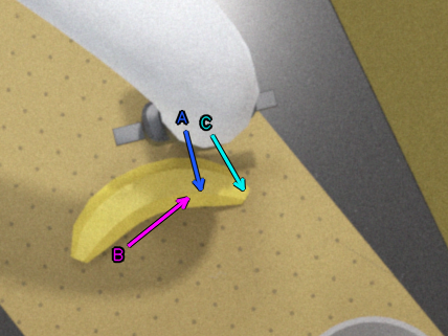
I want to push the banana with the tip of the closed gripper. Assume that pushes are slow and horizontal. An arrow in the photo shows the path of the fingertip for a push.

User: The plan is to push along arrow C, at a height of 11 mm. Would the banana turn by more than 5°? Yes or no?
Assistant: Yes
